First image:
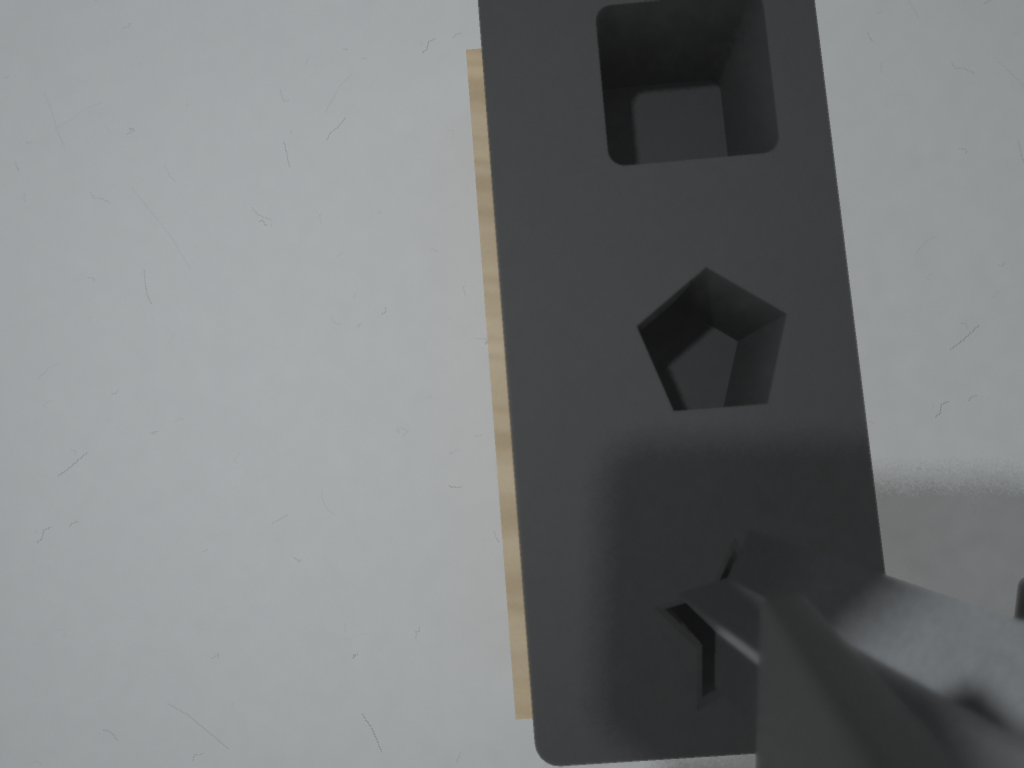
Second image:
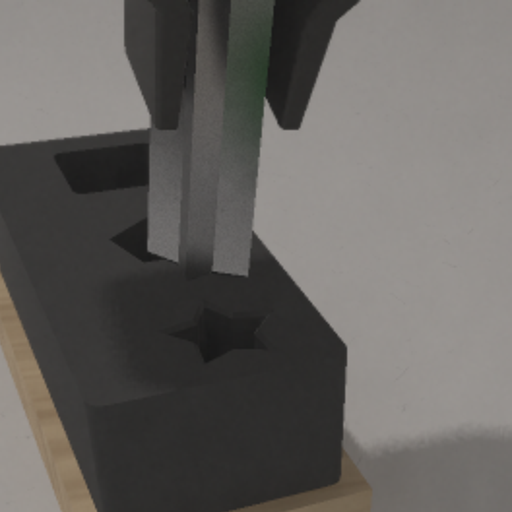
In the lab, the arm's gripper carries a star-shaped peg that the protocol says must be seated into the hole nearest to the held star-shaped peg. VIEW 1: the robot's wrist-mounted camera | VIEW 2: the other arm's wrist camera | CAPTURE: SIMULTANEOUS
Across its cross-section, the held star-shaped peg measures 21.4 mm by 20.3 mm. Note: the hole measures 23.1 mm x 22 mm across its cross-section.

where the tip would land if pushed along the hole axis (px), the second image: (206, 318)
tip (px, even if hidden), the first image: (753, 610)
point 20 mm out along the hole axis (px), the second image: (218, 242)

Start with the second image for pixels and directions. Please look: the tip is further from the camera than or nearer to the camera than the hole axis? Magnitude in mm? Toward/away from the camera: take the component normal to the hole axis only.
further, 5.0 mm
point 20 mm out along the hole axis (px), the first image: (787, 667)

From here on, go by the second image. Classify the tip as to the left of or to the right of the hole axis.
left

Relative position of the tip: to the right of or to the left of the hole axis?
left

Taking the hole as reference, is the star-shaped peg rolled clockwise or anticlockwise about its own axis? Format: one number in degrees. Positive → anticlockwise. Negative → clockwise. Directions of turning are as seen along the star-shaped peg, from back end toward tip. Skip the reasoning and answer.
0
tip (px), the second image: (202, 261)
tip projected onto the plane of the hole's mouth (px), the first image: (728, 592)
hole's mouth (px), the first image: (743, 630)
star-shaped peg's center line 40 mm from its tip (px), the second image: (215, 57)

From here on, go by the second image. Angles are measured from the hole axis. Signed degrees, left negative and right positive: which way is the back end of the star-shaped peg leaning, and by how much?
+6°

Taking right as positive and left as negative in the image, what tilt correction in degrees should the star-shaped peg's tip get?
6°
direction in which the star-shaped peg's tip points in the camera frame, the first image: [-0.07, 0.06, 1.00]
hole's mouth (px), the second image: (222, 330)
